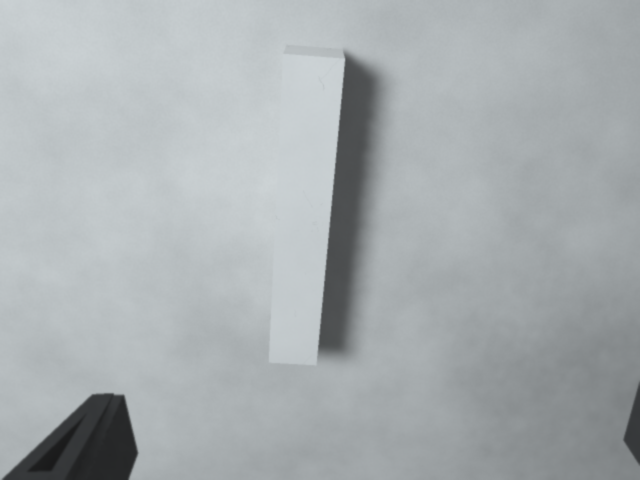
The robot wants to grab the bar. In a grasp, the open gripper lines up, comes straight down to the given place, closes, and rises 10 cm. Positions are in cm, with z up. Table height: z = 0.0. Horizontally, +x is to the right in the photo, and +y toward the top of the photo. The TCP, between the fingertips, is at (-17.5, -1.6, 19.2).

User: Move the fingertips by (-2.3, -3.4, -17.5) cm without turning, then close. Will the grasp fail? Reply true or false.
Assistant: false

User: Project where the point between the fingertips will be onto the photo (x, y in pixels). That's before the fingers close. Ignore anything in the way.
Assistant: (297, 218)

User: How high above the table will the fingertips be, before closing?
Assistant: 1.7 cm

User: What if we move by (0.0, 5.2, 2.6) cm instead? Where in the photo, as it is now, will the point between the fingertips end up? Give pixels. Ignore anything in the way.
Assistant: (422, 244)

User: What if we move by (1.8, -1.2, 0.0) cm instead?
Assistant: (461, 459)

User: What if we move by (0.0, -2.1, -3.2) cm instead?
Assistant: (364, 391)

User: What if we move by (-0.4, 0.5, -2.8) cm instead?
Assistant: (352, 318)

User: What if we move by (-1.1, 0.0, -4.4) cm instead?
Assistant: (324, 301)

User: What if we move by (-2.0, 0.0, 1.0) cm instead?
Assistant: (279, 453)

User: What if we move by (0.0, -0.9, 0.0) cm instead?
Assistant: (378, 450)
